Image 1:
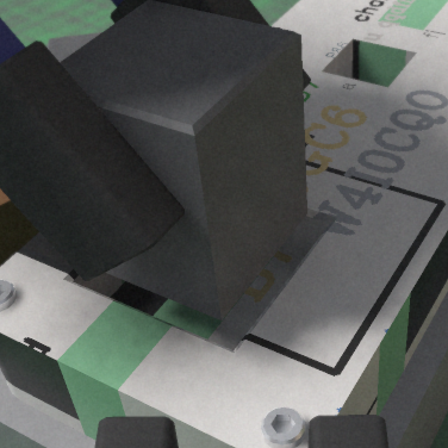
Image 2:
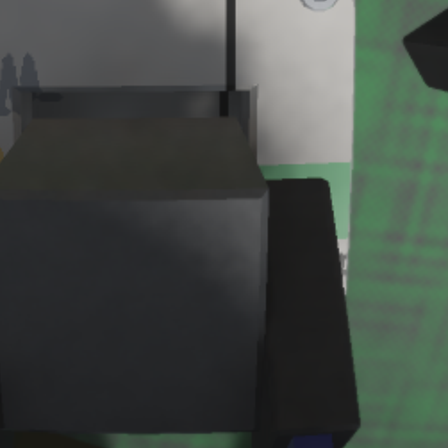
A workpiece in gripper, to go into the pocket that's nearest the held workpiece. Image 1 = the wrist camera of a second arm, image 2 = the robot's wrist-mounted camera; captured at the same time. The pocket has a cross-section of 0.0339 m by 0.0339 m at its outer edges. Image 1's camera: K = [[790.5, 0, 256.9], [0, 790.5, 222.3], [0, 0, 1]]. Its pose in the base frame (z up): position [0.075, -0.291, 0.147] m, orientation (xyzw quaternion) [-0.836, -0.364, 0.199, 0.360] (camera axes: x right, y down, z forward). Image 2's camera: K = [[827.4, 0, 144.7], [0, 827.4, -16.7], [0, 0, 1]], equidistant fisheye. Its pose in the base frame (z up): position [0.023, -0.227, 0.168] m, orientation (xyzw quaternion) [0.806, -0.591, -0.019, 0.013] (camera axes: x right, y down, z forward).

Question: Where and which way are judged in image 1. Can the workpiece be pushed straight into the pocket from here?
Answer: Yes. It's lined up and straight, so push it straight in.
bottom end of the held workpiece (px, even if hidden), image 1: (197, 241)
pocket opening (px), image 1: (203, 247)
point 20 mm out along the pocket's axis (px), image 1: (189, 159)
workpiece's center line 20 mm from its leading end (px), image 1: (183, 151)
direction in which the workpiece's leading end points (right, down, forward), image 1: [0.07, 0.75, 0.66]
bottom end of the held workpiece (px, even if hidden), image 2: (135, 213)
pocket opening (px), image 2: (135, 204)
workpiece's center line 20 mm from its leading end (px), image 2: (131, 262)
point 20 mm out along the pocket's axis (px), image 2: (131, 251)
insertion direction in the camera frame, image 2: [0.02, -0.04, 1.00]
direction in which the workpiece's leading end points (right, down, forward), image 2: [0.02, -0.04, 1.00]
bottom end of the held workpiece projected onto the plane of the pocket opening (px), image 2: (136, 210)
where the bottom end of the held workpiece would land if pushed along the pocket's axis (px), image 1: (198, 246)
